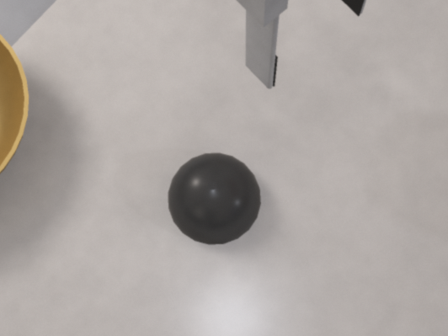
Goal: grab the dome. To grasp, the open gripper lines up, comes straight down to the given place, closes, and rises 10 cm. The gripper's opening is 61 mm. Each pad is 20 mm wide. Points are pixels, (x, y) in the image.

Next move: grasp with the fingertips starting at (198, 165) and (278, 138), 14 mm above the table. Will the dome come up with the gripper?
No
